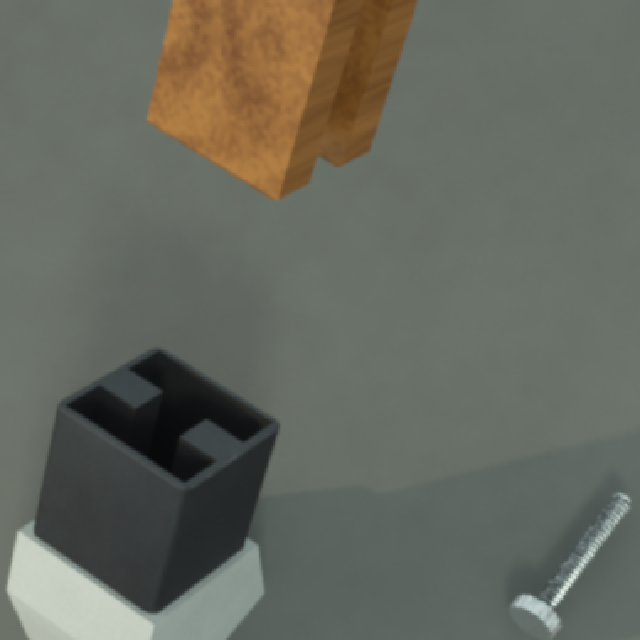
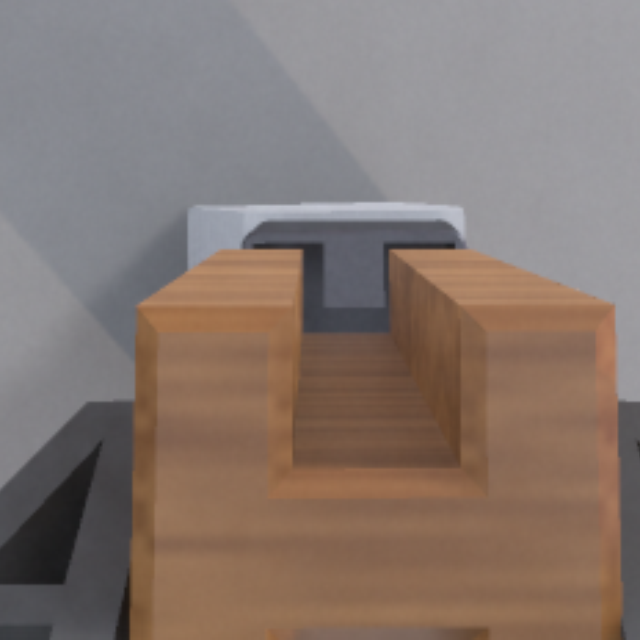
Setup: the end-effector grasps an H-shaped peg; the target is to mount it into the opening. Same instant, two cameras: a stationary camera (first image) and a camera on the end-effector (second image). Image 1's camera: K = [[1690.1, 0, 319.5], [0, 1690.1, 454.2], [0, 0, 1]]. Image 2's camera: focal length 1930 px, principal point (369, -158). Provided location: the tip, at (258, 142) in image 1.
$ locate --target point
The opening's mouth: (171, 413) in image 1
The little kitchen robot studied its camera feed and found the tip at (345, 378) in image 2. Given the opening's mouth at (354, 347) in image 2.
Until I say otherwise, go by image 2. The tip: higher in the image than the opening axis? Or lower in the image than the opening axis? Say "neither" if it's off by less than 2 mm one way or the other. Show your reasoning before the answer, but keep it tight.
Tip at (345, 378), opening at (354, 347)
Gap along the axis ≈ 52.4 mm
Pushed straight in, it lands at (348, 323)
Its miss has a component of 23.7 px toward the top of the picture
Scale that way ≈ 8.47 px/mm
Offset = 23.7 / 8.47 = 2.8 mm
Final answer: higher
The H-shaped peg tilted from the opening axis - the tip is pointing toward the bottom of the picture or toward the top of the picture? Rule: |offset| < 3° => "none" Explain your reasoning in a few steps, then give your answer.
Tip at (345, 378)
50 mm back along its center line: (357, 447)
If it were straight, that would be at (341, 469)
The difference has a component of 21.5 px toward the top of the picture
At about 14.98 px/mm, that's 21.5 / 14.98 = 1.4 mm
Its back end leans asin(1.4 / 50) = 2° that way, so its tip points toward the bottom of the picture
Final answer: none
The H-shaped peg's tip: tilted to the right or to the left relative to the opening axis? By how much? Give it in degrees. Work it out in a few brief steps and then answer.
Tip at (345, 378)
50 mm back along its center line: (357, 447)
If it were straight, that would be at (341, 469)
The difference has a component of 16.2 px to the right
At about 14.4 px/mm, that's 16.2 / 14.4 = 1.1 mm
Its back end leans asin(1.1 / 50) = 1° that way, so its tip points to the left
Final answer: left, 1°
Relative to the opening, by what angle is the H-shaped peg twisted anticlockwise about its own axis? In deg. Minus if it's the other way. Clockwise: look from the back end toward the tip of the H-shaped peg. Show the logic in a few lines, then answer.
Across its tip, its midline runs from (232, 378) to (458, 377)
Matched to the opening, that would run from (232, 379) to (458, 376)
So it's rolled about 0°
Final answer: 0
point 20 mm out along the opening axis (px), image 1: (195, 315)
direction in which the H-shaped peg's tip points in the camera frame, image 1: [-0.26, 0.74, 0.62]
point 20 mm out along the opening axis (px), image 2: (354, 367)
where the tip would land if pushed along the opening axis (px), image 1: (187, 420)
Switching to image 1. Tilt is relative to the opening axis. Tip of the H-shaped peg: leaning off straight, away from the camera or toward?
Away
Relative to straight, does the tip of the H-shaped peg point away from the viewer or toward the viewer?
away
